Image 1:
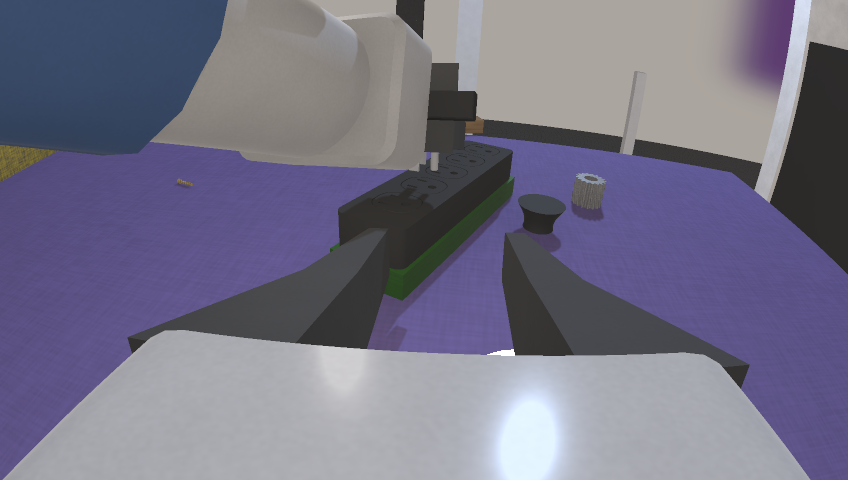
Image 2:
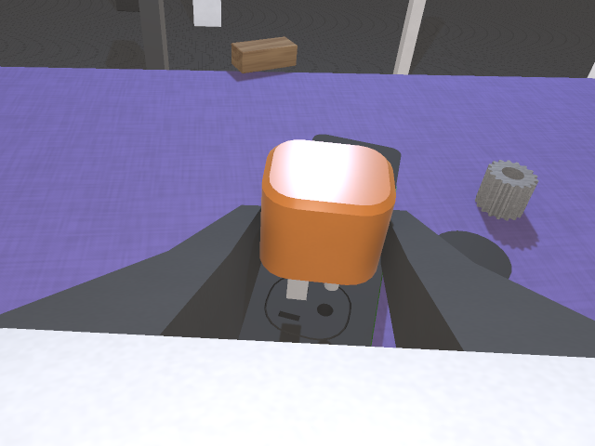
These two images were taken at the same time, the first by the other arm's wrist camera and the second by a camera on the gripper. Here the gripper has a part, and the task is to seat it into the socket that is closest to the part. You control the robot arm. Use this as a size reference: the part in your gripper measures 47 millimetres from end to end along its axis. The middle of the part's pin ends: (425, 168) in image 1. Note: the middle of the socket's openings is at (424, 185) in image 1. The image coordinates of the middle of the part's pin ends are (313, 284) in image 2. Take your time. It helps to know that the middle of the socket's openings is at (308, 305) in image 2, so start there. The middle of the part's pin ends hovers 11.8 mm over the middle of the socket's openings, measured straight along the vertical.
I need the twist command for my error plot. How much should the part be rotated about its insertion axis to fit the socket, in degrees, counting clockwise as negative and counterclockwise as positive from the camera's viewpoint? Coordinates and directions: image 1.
-10°

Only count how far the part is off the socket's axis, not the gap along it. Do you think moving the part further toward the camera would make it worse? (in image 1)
Yes

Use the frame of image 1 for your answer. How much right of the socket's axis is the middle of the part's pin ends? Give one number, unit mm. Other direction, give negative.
0
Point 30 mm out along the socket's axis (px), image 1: (426, 140)
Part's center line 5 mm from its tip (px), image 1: (425, 161)
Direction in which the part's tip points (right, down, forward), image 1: [-0.03, 0.85, 0.52]
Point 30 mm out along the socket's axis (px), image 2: (318, 241)
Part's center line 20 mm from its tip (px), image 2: (319, 241)
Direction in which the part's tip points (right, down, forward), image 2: [-0.07, 0.73, 0.67]
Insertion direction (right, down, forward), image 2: [-0.09, 0.76, 0.64]
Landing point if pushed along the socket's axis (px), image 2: (309, 307)
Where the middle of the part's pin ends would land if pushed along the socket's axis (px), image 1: (424, 185)
